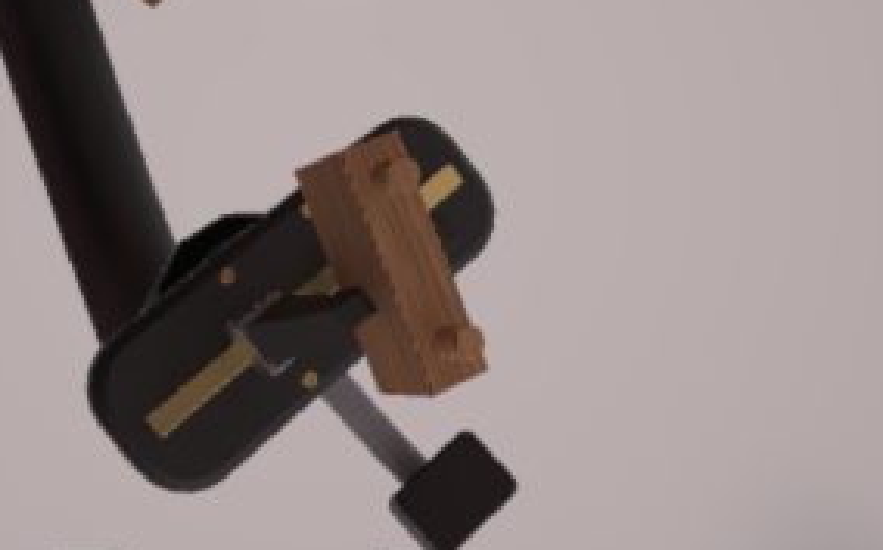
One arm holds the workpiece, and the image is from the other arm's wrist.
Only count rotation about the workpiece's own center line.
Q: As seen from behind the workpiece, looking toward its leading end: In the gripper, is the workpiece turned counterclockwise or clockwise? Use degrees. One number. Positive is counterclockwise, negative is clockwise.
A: 17.0
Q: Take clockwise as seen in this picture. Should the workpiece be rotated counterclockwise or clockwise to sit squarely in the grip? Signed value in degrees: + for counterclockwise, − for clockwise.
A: 17.0
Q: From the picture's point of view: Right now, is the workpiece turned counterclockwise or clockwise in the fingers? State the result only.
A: clockwise
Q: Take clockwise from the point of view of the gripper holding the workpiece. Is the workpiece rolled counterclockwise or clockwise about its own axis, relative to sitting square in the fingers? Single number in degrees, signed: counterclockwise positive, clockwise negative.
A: 17.0
